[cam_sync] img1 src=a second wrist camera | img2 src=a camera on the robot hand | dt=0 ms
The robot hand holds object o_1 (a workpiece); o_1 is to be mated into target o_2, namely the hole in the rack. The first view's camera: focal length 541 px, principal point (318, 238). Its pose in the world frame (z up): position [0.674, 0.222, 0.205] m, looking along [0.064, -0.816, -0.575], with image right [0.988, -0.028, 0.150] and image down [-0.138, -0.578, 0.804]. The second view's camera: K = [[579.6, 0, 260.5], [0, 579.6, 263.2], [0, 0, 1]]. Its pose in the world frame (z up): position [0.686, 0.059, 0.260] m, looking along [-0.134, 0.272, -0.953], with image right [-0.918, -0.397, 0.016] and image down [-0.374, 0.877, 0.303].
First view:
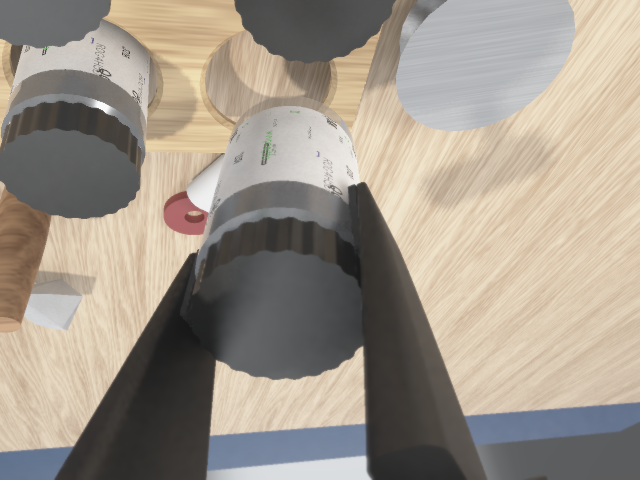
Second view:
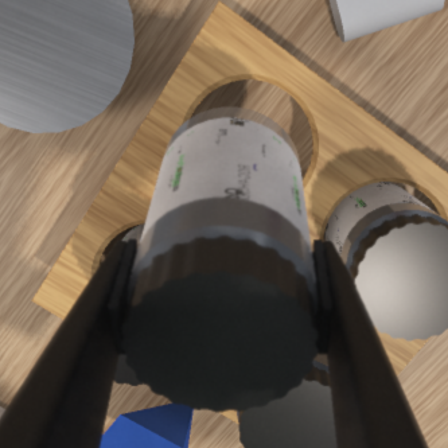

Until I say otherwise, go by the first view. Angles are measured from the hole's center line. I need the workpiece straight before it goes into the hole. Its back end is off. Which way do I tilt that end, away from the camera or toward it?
Away from the camera.
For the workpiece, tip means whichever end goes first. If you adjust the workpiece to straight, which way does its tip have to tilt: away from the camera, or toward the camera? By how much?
Toward the camera, 18 degrees
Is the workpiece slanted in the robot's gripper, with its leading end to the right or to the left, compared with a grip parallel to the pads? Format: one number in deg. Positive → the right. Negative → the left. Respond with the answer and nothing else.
0
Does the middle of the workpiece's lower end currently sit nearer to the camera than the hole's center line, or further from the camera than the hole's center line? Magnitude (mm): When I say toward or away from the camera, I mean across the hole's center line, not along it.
nearer, 4 mm
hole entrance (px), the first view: (269, 87)
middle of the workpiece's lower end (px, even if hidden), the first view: (291, 153)
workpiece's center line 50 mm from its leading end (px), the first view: (286, 241)
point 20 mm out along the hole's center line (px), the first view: (275, 122)
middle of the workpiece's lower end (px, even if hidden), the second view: (232, 169)
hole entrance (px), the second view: (249, 147)
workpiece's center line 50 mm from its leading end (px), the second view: (225, 262)
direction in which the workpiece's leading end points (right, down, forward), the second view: [-0.01, -0.60, 0.80]
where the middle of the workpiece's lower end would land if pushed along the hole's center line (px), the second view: (235, 153)
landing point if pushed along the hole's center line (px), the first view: (278, 77)
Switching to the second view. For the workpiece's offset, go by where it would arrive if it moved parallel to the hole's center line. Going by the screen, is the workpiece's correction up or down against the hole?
The correction is up on the screen.
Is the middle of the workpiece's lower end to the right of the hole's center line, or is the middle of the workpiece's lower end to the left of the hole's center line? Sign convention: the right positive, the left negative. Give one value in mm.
-5
